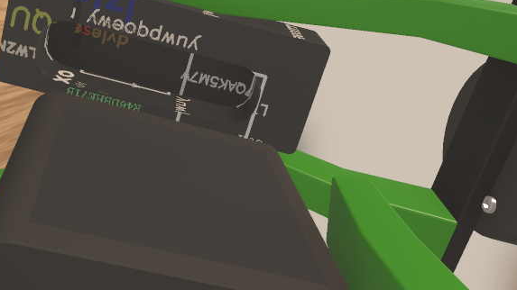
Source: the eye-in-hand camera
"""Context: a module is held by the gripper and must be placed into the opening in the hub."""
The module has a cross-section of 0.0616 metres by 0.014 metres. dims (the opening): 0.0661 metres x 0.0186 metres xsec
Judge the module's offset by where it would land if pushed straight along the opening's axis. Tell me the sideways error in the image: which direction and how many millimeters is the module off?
Right, 5.8 mm

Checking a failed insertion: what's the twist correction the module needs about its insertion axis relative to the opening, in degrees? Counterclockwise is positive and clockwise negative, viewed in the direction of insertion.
3°

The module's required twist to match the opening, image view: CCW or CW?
CCW

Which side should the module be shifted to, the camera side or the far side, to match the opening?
The camera side, 6.2 mm.

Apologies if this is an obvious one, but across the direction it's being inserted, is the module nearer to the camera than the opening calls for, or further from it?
further

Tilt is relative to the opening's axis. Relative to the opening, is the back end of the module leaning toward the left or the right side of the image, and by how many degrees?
Toward the right side, 6 degrees

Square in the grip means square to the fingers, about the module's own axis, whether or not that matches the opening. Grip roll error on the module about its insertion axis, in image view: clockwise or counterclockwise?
clockwise
